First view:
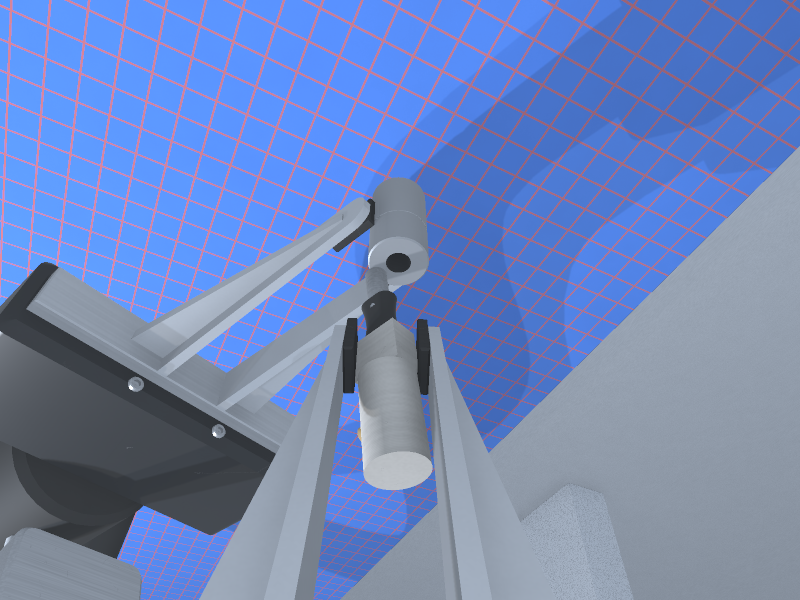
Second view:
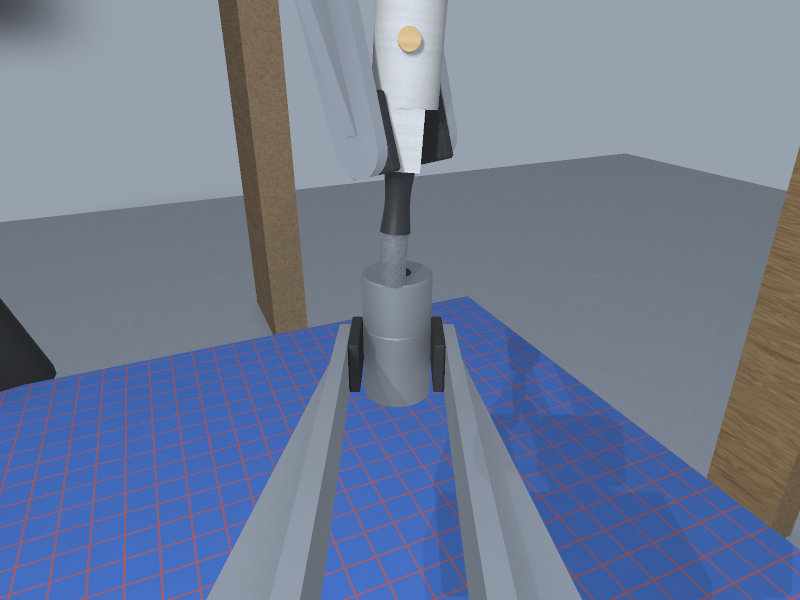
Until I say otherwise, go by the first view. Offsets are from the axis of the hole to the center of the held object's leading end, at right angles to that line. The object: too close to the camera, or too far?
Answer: Too far
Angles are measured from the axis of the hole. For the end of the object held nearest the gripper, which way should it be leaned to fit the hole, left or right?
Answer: left
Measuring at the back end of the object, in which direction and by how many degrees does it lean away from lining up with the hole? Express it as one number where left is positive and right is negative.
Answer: -6°
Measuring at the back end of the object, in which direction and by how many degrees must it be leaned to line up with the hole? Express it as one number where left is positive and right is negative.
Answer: +6°
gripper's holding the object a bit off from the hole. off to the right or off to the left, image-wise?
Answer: to the left
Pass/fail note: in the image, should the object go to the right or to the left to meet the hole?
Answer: To the right
